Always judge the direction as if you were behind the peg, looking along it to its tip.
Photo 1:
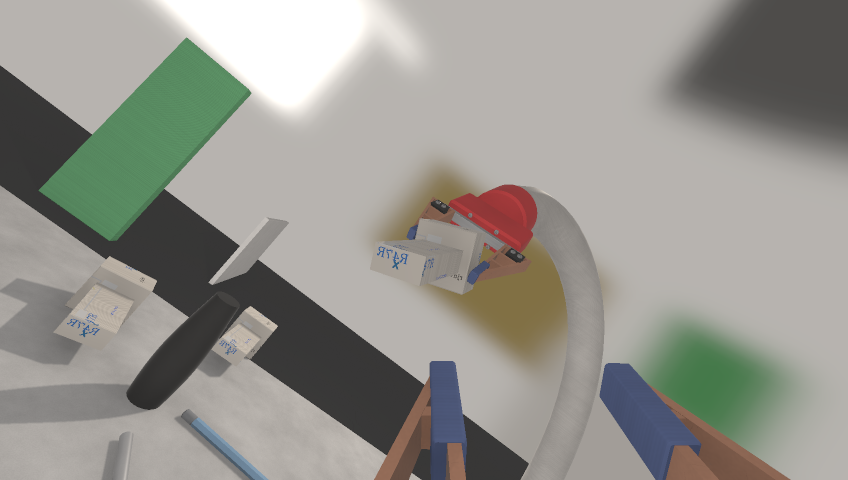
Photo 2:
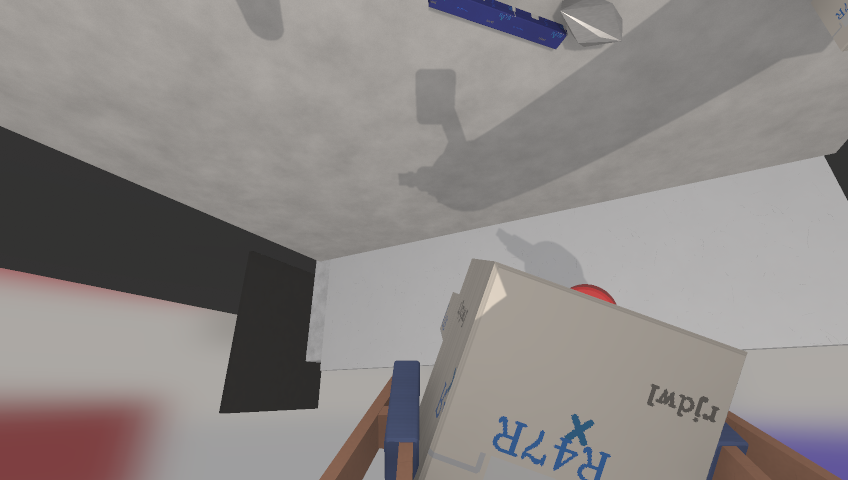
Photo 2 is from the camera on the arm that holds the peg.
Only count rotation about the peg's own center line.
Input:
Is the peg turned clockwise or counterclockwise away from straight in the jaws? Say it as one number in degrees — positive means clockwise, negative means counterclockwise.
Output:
19
